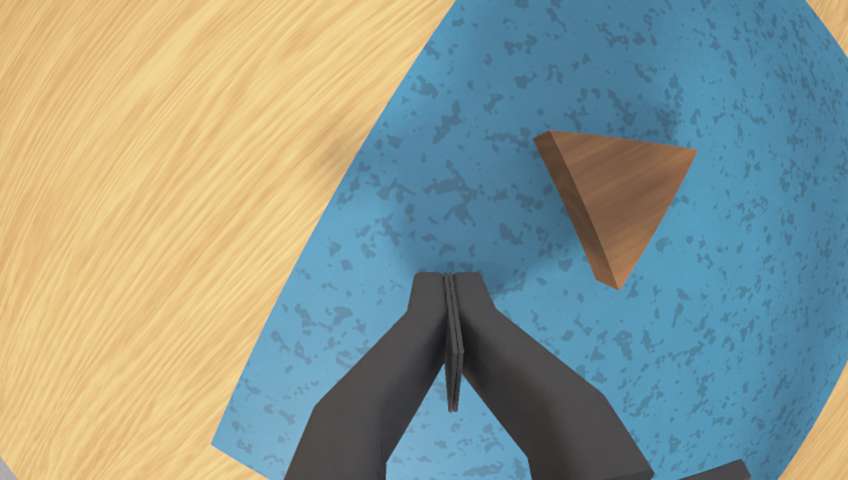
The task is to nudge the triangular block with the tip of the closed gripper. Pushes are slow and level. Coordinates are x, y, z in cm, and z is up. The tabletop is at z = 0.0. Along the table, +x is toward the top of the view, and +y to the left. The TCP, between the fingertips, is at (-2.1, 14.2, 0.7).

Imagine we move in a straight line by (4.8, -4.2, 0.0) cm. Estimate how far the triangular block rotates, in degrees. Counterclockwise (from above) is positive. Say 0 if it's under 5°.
-20
